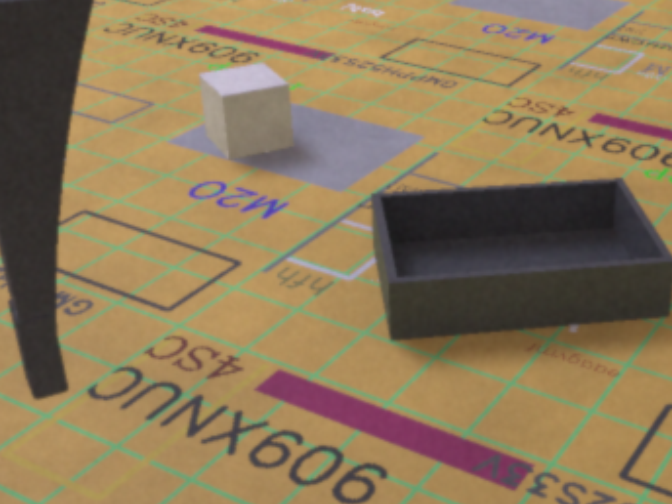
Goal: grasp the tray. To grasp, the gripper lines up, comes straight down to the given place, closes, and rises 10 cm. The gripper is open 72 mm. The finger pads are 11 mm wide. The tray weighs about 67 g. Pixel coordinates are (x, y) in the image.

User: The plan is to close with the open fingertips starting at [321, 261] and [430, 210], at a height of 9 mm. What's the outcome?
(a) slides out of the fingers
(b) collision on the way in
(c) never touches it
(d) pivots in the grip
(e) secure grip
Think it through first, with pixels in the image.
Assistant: Way in: clear.
The fingers overlap it by 20 mm from their tips.
They meet a corner or a slope.
That's too steep for friction to hold.
Answer: a
